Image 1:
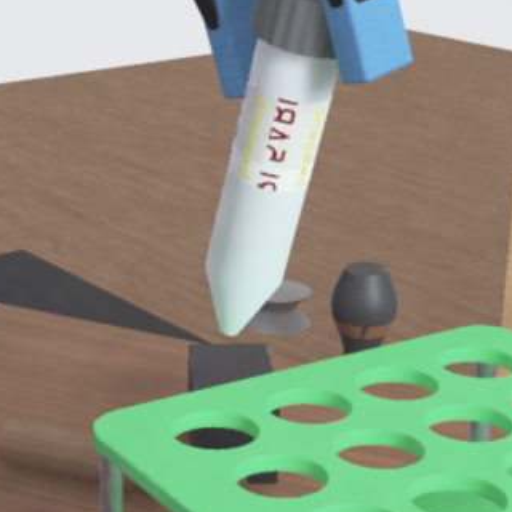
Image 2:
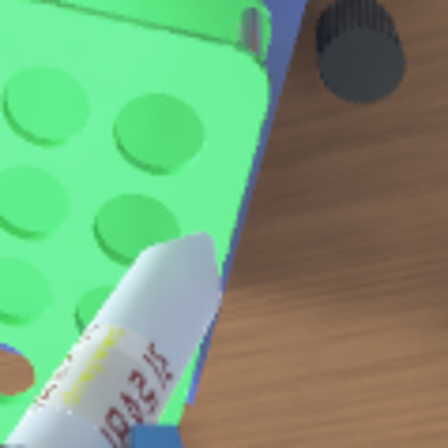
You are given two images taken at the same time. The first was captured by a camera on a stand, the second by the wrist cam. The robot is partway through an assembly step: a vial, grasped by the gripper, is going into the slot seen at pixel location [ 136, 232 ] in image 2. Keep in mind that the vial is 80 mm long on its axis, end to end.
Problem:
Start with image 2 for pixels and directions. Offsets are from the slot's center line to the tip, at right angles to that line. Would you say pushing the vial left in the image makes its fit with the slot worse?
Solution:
No
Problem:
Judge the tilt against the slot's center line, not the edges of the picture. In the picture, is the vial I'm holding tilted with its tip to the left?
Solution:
No
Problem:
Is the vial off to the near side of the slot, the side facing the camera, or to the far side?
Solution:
near
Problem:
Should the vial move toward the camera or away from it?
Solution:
away
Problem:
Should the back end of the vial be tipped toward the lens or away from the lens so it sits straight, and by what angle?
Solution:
Toward the lens, 3°
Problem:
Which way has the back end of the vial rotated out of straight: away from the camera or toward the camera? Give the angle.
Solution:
Away from the camera, 3°
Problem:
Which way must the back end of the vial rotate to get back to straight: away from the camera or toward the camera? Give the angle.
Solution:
Toward the camera, 3°
